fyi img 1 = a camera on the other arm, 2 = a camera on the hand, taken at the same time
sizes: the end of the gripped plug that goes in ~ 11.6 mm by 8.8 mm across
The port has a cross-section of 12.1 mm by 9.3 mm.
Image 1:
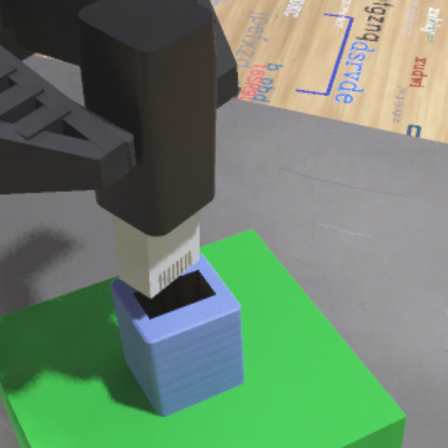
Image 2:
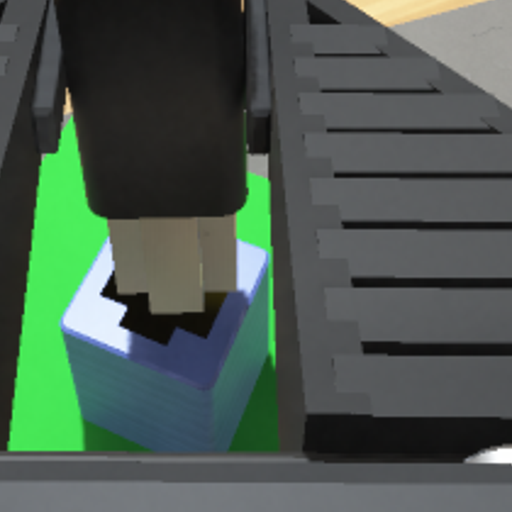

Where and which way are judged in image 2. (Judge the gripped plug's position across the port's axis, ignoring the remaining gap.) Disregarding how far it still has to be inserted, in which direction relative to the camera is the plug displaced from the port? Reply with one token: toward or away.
toward
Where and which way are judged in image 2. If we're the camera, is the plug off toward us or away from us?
toward us
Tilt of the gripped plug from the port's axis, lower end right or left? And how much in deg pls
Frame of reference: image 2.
0°
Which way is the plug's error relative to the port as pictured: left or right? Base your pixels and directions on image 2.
Right
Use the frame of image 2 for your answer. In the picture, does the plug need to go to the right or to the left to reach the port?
It needs to go to the left.
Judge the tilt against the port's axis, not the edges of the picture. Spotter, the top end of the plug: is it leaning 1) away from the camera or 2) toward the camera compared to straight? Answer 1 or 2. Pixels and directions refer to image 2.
1
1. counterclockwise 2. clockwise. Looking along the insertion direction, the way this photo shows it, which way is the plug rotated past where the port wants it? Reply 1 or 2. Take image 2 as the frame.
1
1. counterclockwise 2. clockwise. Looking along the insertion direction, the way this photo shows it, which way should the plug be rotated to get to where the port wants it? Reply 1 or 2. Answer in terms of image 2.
2
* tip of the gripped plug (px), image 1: (160, 270)
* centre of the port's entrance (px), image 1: (174, 293)
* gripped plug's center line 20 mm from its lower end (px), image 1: (155, 173)
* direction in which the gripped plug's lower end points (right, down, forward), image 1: [-0.14, 0.63, 0.76]
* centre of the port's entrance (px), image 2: (166, 287)
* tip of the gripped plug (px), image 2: (178, 264)
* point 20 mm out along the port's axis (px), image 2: (154, 170)
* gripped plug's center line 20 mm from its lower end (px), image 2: (165, 124)
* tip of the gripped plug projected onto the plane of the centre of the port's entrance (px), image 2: (181, 296)
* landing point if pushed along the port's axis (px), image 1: (163, 296)
